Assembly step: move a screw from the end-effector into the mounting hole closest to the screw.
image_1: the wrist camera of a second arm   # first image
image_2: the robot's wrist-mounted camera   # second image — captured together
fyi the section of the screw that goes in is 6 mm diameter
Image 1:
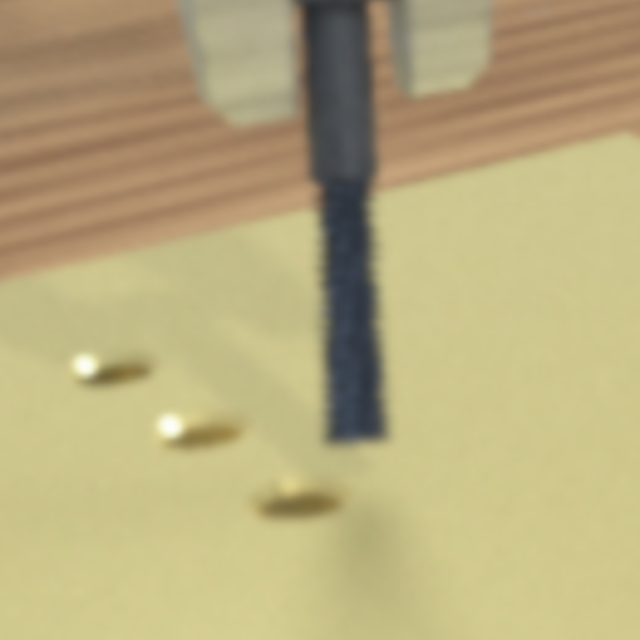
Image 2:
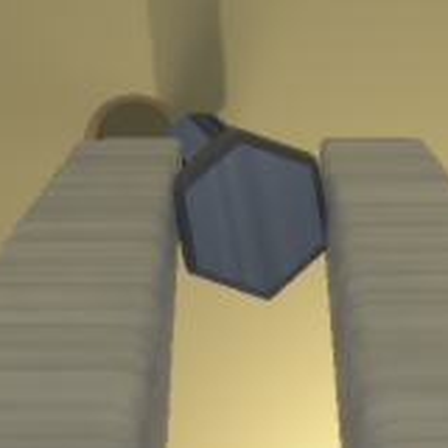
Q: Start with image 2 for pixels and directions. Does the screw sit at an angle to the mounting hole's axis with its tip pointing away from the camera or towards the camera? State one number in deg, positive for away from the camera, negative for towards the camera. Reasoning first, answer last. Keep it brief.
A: Tip at (199, 148)
30 mm back along its center line: (237, 195)
If it were straight, that would be at (190, 314)
The difference has a component of 114.1 px towards the camera
At about 13.8 px/mm, that's 114.1 / 13.8 = 8.3 mm
Its tail end leans asin(8.3 / 30) = 16° that way, so its tip points away from the camera
Answer: +16
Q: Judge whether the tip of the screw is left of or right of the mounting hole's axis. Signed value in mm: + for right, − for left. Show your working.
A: Tip at (199, 148), mounting hole at (134, 142)
Gap along the axis ≈ 3.5 mm
Pushed straight in, it lands at (200, 132)
Its miss has a component of 64.4 px right
Scale that way ≈ 11.93 px/mm
Offset = 64.4 / 11.93 = 5.4 mm
Answer: +5.4
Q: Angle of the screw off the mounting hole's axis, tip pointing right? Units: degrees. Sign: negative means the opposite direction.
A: -5
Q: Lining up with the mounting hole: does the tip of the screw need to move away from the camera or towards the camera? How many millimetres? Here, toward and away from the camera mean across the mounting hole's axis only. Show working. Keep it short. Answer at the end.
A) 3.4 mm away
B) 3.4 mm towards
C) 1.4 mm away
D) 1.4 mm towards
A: Image 2: tip at (199, 148), mounting hole at (134, 142)
Image 1: tip at (357, 441), mounting hole at (299, 498)
Let g be the gap along the axis, d the offset away from image 2's camera, and s the offset to the right in image 2
s ≈ 5.4 mm
In image 2 it looks -0.2 mm out along the axis: 0.37 g + 0.93 d - 0.04 s = -0.2
In image 1 it looks 4.1 mm out along the axis: 0.92 g - 0.38 d + 0.06 s = 4.1
Solving: g = 3.5 mm, d = -1.4 mm
Answer: C
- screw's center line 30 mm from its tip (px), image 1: (338, 71)
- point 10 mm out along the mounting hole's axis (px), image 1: (289, 381)
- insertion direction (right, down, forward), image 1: [0.07, 0.98, 0.16]
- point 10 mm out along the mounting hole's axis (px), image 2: (128, 189)
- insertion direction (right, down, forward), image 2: [0.02, -0.19, 0.98]
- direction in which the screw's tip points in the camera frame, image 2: [-0.08, 0.08, 0.99]
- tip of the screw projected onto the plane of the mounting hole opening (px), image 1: (360, 481)
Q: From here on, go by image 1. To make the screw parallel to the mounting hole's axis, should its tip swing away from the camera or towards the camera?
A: away
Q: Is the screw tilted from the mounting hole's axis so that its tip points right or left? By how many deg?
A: left, 2°
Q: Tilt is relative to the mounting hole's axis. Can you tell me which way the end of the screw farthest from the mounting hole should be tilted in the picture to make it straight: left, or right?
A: Left
